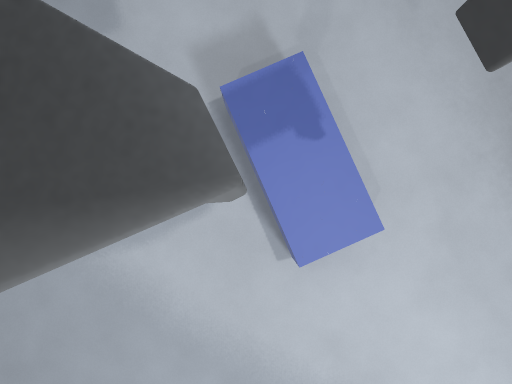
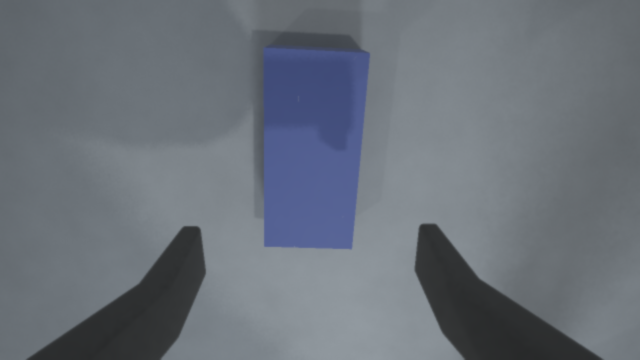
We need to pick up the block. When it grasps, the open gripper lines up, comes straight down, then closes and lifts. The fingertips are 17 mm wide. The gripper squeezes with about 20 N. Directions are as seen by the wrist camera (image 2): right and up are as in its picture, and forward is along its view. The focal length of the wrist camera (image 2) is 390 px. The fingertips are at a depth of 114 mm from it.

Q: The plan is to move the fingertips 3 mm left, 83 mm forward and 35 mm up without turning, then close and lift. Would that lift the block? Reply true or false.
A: true
